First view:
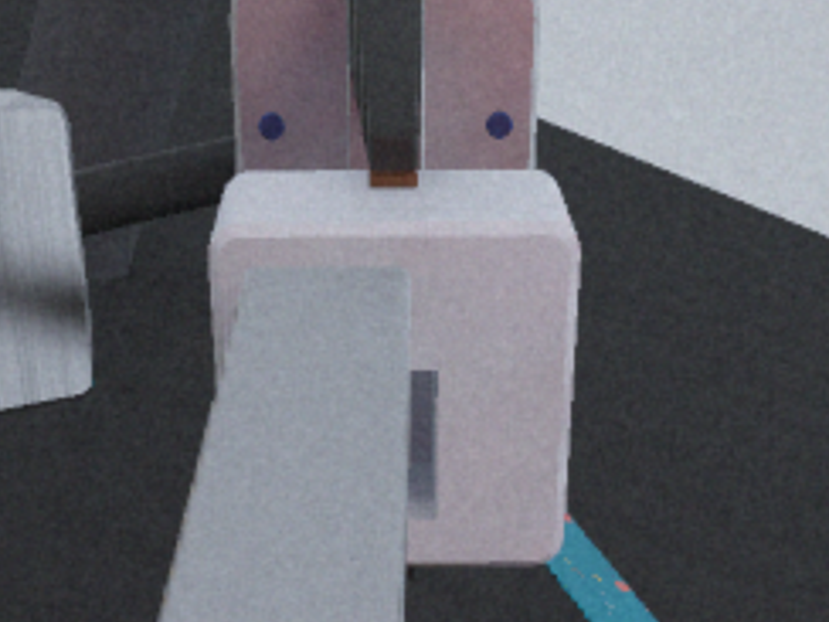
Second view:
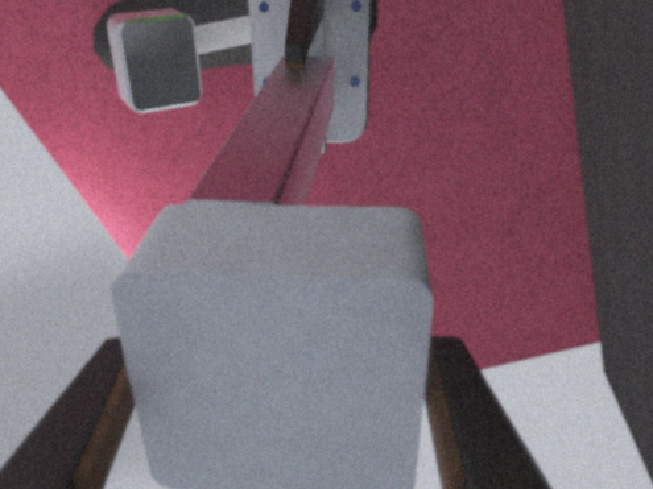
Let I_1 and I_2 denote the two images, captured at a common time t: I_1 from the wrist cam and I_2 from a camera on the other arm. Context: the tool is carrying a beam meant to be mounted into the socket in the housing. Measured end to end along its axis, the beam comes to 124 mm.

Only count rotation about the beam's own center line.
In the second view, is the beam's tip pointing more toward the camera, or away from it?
Toward

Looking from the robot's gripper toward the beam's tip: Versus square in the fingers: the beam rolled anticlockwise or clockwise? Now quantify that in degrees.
0 degrees
